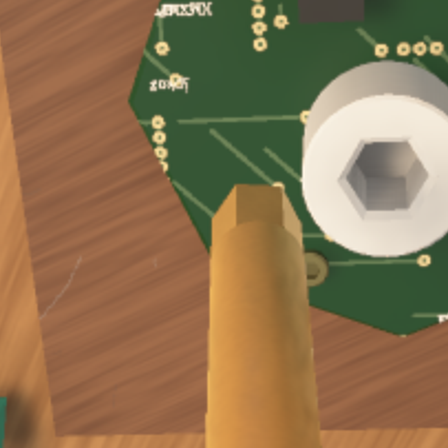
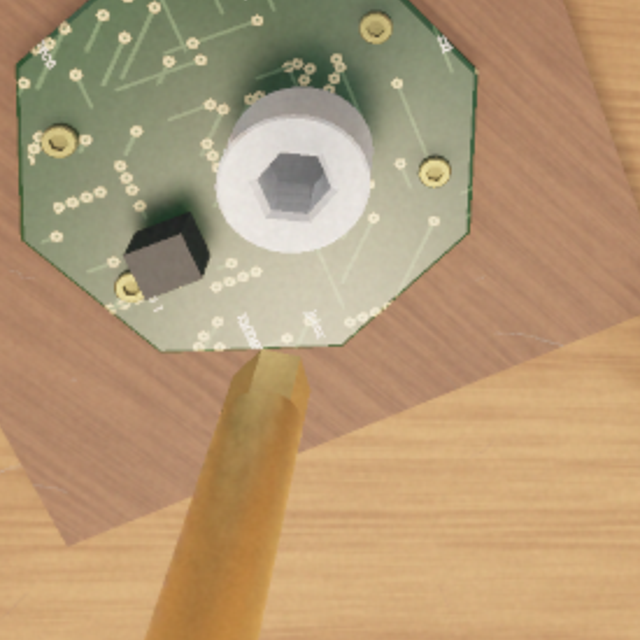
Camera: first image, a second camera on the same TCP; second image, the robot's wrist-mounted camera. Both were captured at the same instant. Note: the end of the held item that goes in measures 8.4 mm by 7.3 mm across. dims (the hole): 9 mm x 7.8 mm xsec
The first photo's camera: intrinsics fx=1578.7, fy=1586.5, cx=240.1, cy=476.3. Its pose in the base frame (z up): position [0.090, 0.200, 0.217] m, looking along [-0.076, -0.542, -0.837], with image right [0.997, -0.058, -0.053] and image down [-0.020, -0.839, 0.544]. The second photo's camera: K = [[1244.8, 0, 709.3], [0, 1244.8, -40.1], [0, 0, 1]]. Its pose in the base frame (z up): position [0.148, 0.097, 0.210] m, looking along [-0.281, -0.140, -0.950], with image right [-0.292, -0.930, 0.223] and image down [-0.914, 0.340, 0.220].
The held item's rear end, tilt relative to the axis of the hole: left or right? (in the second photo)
Left
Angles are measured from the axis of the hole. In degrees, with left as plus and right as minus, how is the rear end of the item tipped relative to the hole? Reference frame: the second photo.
+2°
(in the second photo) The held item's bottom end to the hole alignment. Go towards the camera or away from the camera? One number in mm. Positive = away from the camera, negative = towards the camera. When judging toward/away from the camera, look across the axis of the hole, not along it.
-13.8
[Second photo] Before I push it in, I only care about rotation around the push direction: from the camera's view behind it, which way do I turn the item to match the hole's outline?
Counterclockwise
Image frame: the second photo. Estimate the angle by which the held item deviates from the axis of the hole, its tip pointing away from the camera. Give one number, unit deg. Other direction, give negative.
3
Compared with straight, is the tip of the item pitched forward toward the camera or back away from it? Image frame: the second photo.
The tip is pitched back away from the camera.
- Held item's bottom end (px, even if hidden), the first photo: (256, 219)
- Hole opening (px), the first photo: (387, 179)
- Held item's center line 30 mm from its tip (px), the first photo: (261, 374)
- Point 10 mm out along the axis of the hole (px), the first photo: (389, 217)
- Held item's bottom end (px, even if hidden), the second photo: (272, 380)
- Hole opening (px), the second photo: (293, 185)
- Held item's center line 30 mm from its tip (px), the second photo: (226, 549)
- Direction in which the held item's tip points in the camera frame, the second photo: [-0.20, -0.17, 0.96]
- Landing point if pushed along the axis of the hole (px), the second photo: (291, 288)
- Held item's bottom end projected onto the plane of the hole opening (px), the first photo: (265, 135)
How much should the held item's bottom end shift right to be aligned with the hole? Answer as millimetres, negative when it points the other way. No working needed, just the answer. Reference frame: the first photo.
13.1
